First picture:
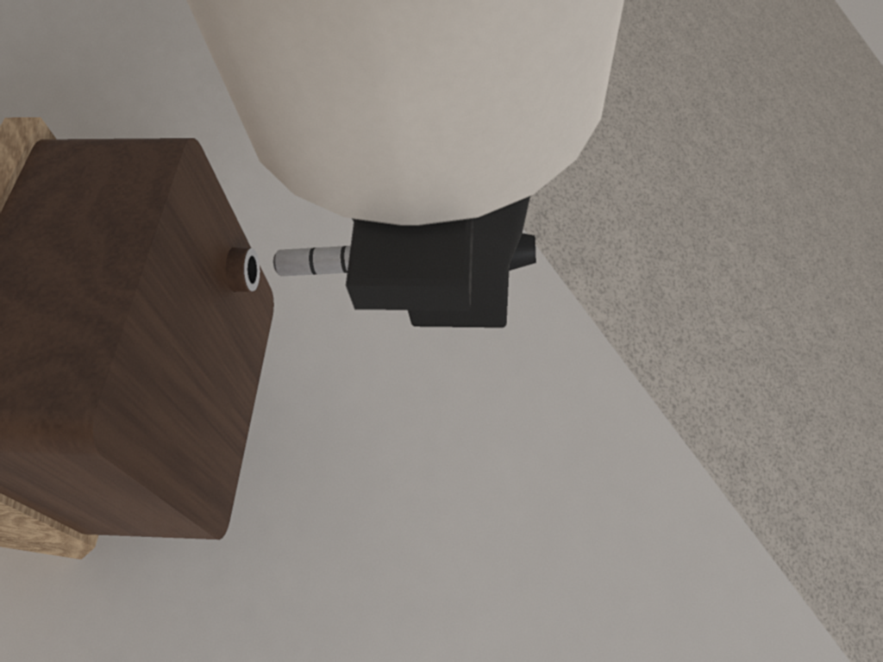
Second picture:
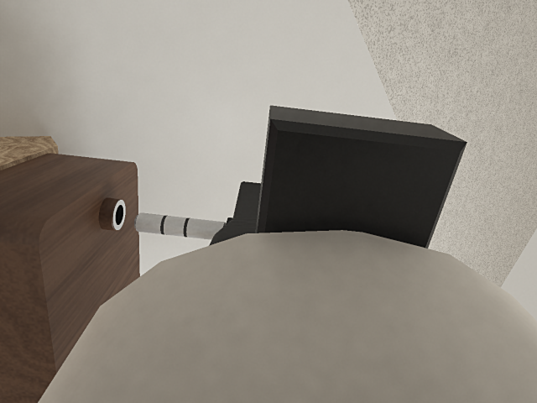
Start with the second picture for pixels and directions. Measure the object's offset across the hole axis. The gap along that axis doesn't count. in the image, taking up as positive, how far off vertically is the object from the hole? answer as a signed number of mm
-1.7 mm
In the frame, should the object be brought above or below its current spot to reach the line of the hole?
Above
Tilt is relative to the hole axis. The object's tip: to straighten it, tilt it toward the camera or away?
Toward, by 4°.
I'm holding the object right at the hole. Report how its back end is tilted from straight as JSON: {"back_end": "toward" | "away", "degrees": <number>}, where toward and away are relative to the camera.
{"back_end": "toward", "degrees": 4}
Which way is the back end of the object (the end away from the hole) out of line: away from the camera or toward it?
Toward it
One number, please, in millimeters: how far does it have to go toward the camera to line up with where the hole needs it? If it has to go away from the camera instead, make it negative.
-2.8 mm
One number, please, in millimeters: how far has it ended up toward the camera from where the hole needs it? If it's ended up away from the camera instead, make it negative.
+2.8 mm
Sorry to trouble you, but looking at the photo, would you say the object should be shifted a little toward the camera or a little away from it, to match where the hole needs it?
away
